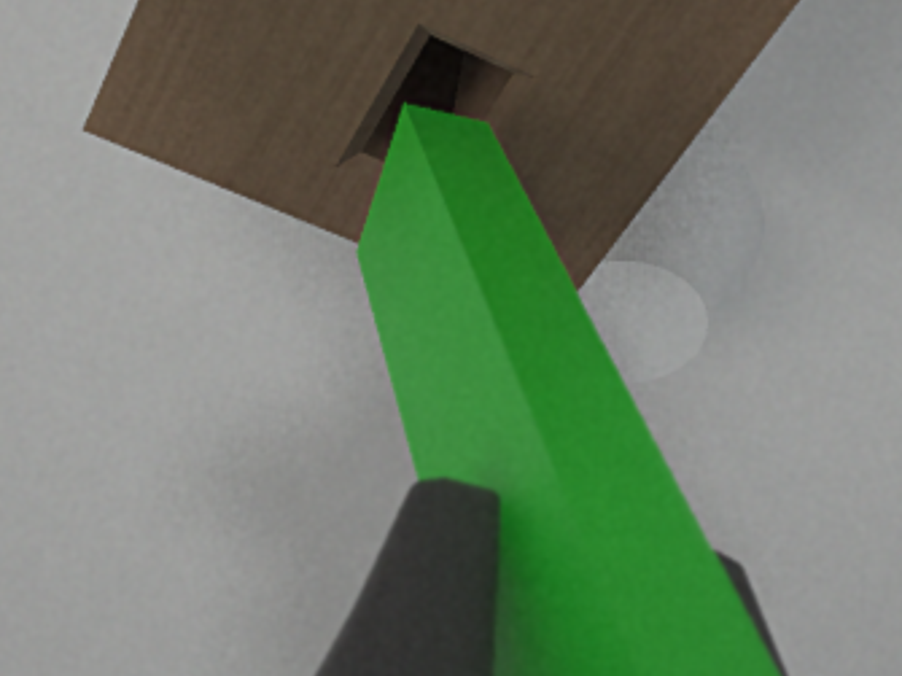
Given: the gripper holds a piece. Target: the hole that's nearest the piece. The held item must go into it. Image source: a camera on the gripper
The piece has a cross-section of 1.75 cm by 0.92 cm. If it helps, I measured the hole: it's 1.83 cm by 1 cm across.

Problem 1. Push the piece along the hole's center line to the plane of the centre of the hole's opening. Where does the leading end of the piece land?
[428, 141]
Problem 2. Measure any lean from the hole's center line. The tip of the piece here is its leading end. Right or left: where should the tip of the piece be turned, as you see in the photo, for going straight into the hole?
right
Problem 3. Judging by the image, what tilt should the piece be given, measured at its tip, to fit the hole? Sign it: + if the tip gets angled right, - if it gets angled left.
14.0°
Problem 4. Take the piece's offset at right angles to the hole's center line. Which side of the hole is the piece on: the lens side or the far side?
the far side
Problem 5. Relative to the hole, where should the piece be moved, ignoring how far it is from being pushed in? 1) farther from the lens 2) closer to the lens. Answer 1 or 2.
2
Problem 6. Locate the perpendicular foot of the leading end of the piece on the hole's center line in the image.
[425, 167]
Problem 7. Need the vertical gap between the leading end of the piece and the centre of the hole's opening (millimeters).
7.6
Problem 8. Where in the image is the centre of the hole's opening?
[433, 124]
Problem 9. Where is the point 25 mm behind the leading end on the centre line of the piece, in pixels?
[466, 303]
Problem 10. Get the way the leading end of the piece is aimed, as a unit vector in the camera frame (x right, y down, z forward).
[-0.28, -0.40, 0.87]
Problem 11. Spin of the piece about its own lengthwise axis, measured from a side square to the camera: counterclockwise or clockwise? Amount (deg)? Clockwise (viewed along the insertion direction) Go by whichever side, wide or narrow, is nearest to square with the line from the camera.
36.0° clockwise
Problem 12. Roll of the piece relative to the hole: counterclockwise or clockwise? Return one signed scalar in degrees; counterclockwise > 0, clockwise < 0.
7.4
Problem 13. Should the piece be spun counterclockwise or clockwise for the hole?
Clockwise
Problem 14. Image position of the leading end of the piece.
[420, 184]
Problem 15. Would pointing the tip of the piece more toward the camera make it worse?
No
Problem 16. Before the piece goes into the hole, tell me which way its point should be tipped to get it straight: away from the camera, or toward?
Toward
